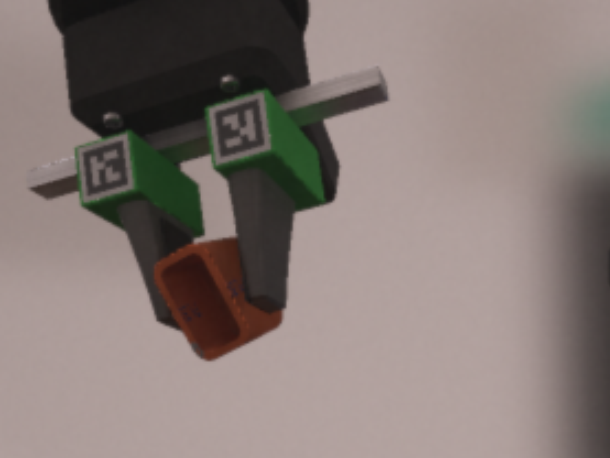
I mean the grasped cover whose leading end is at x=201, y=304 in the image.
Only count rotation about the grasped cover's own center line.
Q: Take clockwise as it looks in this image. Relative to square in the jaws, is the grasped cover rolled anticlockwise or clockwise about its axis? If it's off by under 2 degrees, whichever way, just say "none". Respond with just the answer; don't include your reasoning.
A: anticlockwise
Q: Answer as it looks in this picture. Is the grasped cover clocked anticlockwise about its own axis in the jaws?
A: yes
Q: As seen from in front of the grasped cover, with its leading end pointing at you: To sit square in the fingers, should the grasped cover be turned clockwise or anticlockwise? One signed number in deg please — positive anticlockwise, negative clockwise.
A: -12.6
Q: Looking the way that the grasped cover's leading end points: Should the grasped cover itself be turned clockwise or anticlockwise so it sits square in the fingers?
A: anticlockwise
